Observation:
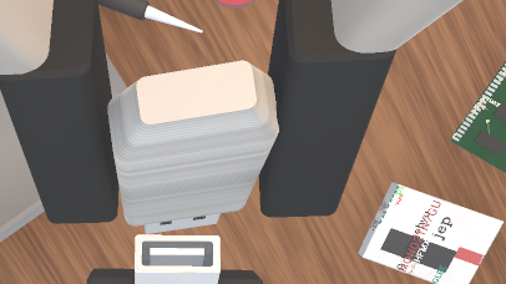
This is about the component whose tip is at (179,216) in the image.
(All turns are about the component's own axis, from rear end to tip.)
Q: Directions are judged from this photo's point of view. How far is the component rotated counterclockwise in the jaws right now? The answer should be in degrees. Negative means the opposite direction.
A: 8
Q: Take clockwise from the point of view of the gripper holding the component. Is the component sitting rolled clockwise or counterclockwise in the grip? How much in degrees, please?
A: 8° counterclockwise
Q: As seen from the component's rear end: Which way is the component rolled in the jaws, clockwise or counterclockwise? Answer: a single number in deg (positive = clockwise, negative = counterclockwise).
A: -8
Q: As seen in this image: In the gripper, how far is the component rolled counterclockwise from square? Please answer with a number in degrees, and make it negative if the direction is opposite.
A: 8
